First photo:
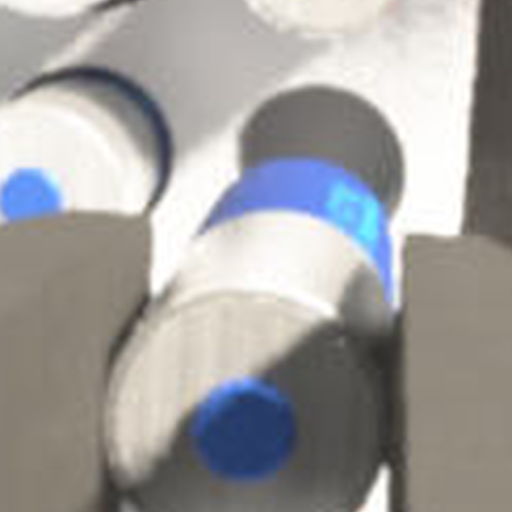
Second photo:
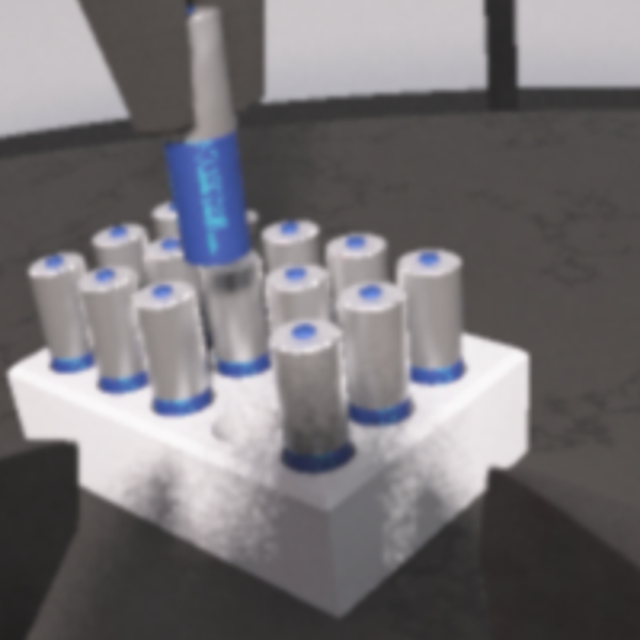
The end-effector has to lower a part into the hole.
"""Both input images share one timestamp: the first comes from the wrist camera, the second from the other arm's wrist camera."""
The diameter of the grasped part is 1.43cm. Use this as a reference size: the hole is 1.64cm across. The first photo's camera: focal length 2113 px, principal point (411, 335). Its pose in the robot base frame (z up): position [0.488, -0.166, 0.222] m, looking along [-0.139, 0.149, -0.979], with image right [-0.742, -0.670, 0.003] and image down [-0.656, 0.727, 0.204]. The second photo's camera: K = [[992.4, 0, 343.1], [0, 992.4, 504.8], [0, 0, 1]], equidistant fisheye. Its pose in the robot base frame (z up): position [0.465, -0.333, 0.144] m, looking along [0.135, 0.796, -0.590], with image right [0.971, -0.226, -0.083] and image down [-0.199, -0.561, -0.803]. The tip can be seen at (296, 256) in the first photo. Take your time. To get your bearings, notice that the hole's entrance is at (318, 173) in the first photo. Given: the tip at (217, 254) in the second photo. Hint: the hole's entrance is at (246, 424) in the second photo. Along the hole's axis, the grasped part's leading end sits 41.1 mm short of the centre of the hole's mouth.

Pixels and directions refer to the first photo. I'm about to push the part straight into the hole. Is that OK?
Yes. It's lined up and straight, so push it straight in.
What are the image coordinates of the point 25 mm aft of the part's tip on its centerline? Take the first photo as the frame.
(276, 325)
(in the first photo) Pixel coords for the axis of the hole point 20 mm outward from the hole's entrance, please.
(308, 205)
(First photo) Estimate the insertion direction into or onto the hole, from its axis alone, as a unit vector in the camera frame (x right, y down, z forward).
[0.00, -0.20, 0.98]
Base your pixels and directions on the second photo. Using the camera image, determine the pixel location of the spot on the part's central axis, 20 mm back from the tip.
(203, 161)
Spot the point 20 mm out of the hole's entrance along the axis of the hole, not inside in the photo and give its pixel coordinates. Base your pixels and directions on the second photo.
(233, 345)
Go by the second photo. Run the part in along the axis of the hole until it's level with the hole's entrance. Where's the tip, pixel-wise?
(243, 424)
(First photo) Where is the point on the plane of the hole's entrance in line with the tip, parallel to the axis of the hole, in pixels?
(319, 180)
